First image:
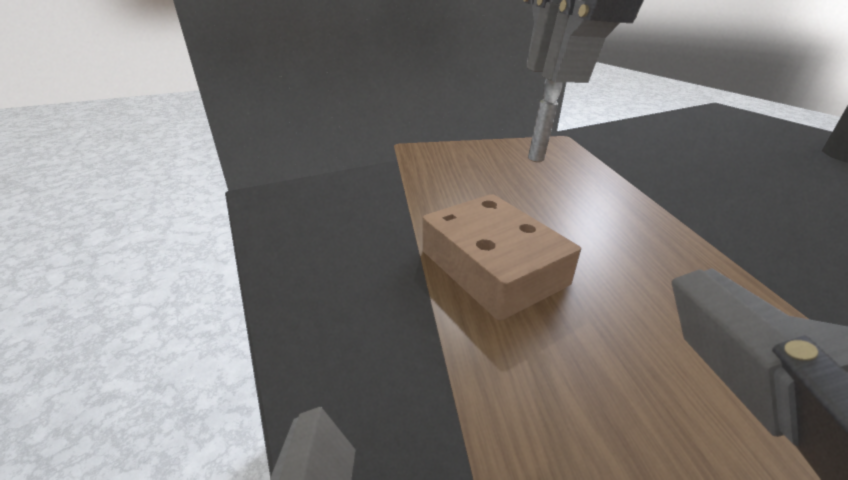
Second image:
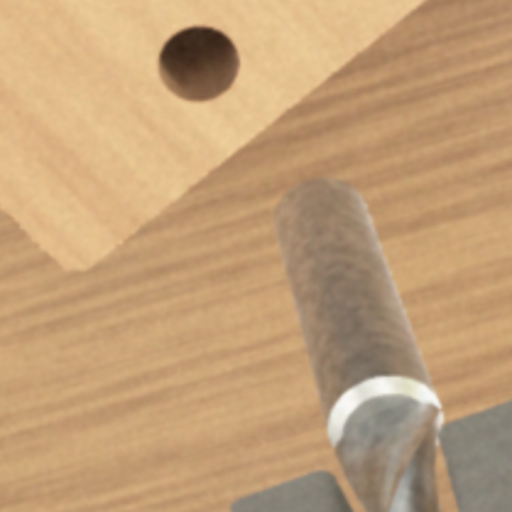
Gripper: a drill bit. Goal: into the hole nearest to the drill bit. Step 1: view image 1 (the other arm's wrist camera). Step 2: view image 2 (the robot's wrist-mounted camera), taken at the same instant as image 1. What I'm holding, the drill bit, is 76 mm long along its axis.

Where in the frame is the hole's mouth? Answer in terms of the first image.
(527, 228)
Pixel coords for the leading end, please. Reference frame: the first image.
(535, 159)
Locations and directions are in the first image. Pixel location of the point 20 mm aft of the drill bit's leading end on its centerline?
(543, 126)
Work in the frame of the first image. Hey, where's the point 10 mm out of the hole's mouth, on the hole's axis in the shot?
(529, 214)
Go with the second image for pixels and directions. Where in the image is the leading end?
(318, 213)
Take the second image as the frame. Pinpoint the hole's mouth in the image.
(198, 64)
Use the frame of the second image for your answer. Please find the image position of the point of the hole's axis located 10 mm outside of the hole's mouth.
(204, 96)
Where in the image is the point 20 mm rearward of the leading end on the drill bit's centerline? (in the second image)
(355, 329)
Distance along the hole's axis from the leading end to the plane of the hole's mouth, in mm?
41.8 mm
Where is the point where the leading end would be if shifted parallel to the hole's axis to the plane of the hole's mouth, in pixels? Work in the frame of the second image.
(271, 57)
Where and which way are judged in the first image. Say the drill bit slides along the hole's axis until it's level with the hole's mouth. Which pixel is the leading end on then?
(525, 220)
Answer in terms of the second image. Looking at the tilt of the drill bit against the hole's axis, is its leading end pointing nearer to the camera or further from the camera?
nearer
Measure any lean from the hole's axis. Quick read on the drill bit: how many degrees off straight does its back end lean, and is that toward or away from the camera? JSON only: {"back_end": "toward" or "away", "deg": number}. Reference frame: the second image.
{"back_end": "away", "deg": 4}
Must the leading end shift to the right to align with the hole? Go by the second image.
no
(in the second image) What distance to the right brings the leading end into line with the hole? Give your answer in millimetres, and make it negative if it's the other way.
-9.2
